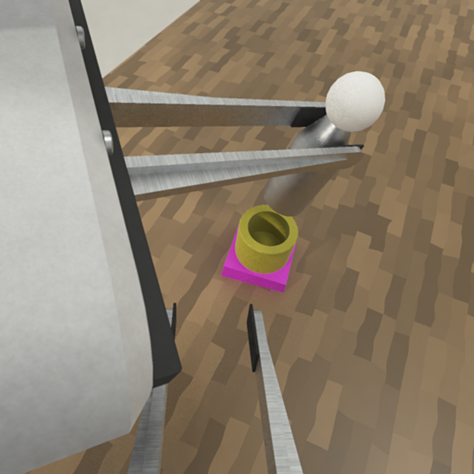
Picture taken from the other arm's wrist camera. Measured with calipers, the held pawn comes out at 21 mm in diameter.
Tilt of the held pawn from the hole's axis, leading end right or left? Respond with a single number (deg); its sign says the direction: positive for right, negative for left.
-13
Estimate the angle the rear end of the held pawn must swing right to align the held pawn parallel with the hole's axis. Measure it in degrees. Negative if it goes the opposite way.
-13
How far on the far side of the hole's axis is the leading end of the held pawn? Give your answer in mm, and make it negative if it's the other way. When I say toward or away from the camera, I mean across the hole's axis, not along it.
2.0
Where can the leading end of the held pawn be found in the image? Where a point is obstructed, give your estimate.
(283, 198)
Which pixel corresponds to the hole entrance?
(268, 228)
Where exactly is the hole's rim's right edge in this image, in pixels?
(289, 234)
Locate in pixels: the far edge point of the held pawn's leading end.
(288, 183)
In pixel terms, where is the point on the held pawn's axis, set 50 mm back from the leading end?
(346, 113)
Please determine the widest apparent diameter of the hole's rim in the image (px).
43 px
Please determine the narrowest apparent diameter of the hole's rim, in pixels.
34 px
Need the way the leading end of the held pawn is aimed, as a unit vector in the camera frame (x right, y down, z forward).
[-0.32, 0.49, 0.81]
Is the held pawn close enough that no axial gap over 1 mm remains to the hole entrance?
No
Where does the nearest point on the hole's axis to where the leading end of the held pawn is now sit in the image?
(277, 199)
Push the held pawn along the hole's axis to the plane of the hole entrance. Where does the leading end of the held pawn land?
(274, 226)
